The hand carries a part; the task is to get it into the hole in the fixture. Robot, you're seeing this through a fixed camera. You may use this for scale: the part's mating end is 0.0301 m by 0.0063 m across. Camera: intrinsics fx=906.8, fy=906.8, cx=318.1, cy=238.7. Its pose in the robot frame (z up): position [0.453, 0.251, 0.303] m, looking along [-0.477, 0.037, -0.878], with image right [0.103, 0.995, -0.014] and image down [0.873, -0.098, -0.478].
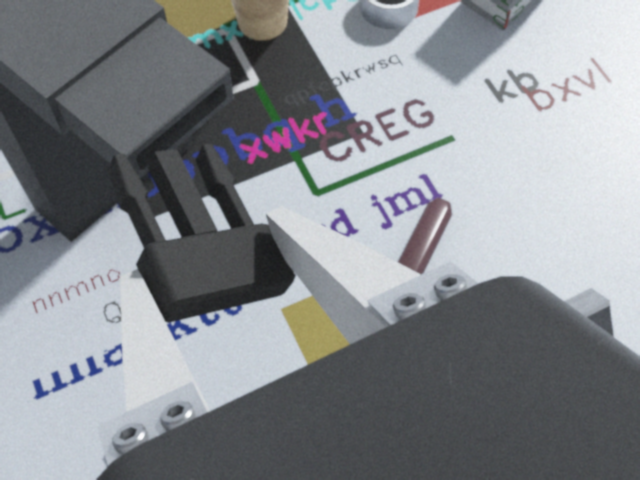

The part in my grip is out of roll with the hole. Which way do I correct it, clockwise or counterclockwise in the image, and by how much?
Counterclockwise, by 26.8°.

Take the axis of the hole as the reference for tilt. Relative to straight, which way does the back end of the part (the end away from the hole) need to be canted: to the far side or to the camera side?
Far side

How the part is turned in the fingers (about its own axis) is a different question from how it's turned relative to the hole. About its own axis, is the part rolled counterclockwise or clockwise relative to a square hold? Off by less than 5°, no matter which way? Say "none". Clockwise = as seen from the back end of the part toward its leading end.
Clockwise

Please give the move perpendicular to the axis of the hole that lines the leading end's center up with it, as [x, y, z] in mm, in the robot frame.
[-7.4, 8.3, -3.1]

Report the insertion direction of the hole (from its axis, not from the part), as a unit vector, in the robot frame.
[-0.75, -0.67, 0.00]

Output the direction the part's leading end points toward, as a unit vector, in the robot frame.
[-0.93, -0.35, 0.06]

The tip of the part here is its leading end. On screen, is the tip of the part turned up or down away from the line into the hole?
up

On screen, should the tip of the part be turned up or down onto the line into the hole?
down

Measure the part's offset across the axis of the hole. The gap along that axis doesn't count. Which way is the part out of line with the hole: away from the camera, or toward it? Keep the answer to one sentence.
It is out of line toward the camera.

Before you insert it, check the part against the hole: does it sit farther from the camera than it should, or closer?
Closer

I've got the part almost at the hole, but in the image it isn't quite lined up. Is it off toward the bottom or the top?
bottom

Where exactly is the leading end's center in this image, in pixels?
(161, 157)

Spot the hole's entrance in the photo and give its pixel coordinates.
(182, 126)

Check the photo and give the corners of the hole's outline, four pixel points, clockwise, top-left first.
(135, 156), (224, 81), (227, 98), (140, 172)

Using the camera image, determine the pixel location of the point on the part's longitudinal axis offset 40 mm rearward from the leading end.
(228, 292)

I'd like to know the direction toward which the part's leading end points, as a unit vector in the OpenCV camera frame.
[-0.45, -0.81, 0.38]

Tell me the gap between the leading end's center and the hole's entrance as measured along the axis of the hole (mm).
4.7 mm

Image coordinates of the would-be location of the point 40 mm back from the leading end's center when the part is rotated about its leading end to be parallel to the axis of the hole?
(279, 253)
